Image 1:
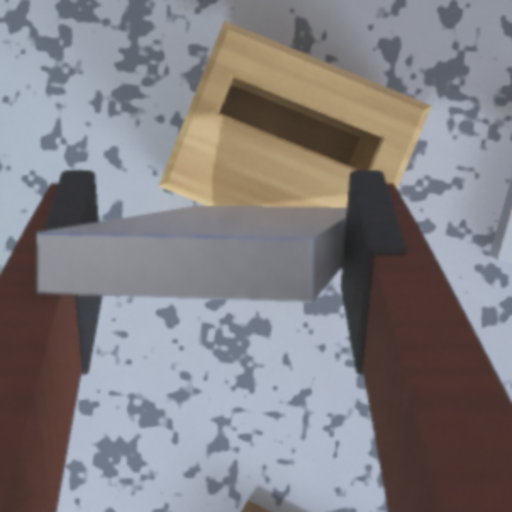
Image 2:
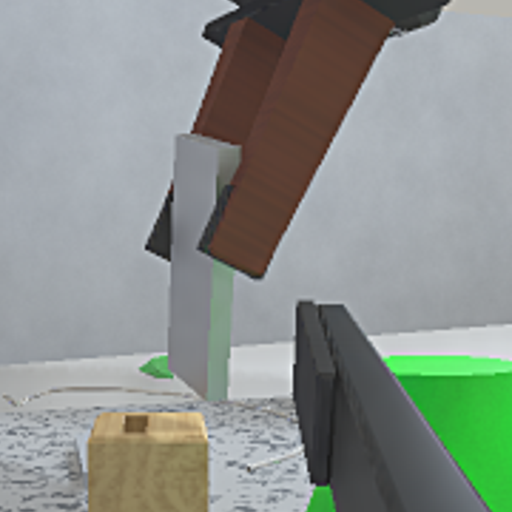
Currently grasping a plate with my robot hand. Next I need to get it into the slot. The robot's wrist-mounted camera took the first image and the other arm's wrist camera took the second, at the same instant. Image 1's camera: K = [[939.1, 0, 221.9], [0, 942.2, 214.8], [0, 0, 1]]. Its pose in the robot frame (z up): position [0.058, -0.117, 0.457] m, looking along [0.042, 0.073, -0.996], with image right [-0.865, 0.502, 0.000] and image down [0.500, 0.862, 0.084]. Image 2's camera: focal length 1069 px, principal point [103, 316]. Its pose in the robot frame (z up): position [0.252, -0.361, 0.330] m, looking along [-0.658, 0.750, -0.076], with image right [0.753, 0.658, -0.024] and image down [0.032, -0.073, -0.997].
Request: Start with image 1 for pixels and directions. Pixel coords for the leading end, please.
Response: [277, 224]
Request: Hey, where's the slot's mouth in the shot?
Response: [300, 125]
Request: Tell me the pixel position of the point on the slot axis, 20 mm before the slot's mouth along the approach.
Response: [310, 124]
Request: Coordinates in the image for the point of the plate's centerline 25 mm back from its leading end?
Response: [252, 234]
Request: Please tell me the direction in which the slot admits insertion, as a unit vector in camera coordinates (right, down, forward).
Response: [0.00, -0.08, 1.00]
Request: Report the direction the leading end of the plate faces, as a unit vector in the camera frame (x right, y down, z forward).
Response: [0.21, -0.05, 0.98]
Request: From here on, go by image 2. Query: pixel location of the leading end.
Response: [196, 383]
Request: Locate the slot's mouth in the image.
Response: [134, 424]
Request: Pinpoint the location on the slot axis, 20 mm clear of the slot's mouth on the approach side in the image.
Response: [133, 359]
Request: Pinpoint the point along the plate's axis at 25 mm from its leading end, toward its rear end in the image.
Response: [199, 305]
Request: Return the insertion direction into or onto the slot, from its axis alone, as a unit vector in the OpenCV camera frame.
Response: [0.02, 1.00, 0.08]
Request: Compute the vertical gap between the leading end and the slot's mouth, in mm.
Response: 11.9
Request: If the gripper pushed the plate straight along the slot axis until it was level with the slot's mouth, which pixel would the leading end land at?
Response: [196, 422]
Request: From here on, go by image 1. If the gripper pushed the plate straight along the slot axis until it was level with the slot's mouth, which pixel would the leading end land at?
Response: [273, 219]
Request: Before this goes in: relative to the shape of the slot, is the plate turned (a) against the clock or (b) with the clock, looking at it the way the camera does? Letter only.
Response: a
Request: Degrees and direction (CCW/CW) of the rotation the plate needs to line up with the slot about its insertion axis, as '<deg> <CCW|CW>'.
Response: 22 CW
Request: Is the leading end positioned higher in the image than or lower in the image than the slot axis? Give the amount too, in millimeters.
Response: 18.4 mm lower
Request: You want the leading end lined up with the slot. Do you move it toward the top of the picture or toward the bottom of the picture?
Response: Up
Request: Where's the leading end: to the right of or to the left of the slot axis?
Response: Left
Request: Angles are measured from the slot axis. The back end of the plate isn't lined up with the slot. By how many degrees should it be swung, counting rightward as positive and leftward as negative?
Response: +12°
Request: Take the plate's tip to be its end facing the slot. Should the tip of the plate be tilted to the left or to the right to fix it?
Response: The tip should be tilted to the left.
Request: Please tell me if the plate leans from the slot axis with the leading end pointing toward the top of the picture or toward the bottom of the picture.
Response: Down
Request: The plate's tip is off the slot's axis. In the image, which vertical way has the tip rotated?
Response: Down
